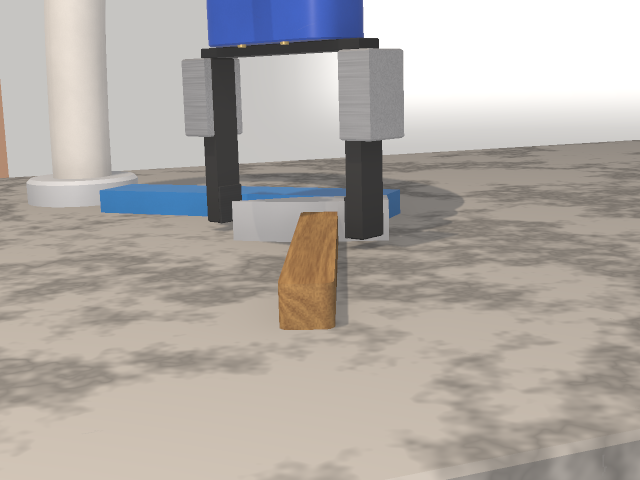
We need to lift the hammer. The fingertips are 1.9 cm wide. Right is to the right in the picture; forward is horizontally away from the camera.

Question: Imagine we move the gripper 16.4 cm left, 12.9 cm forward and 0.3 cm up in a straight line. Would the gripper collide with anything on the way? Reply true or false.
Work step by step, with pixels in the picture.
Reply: Path of the gripper's tip: [290, 228] to [75, 202]
Height above the table: 0.6 cm to 0.8 cm
After 0.6 cm, a finger hits the hammer at [336, 215].
Answer: true
